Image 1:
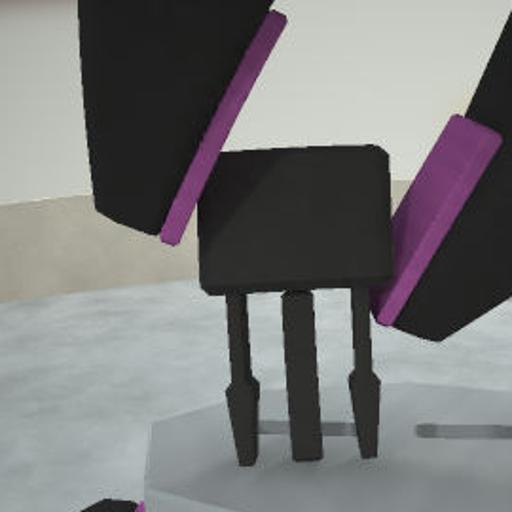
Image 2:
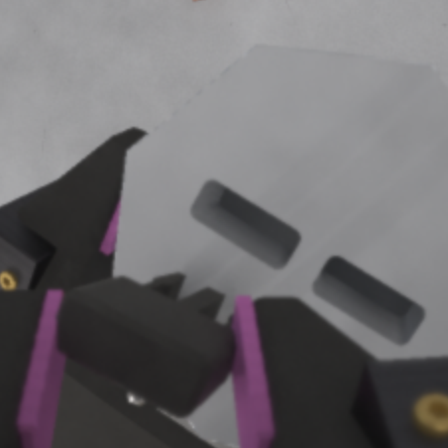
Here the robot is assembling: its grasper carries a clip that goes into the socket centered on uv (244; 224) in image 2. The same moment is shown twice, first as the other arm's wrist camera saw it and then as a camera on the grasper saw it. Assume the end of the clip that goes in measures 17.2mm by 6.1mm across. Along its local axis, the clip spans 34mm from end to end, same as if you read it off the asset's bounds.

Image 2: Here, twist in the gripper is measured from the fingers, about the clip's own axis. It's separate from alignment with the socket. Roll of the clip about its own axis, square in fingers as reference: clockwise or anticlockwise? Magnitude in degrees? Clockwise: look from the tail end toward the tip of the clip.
20° clockwise
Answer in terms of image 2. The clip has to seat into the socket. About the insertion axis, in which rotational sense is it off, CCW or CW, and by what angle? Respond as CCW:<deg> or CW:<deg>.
CCW:9
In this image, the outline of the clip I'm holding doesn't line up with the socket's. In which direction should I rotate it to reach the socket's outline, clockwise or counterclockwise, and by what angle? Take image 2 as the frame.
Clockwise, 9°.
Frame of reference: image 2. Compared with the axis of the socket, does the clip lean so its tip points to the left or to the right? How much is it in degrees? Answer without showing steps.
2° right
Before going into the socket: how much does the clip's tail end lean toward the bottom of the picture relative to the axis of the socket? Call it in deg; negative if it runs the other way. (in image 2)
-3
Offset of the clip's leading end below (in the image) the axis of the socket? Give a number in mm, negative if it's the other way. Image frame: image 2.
+14.1
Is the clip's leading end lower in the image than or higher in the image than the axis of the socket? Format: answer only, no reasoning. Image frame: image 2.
lower
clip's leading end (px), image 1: [308, 455]
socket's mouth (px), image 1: [309, 428]
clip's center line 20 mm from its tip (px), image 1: [297, 280]
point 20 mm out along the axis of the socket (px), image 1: [308, 283]
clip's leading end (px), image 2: [211, 306]
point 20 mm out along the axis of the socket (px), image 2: [211, 241]
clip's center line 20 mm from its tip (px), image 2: [167, 331]
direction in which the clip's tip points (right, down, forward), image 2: [0.37, 0.05, 0.93]
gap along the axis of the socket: 0.6 mm
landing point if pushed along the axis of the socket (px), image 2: [212, 305]
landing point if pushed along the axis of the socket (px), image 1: [308, 461]
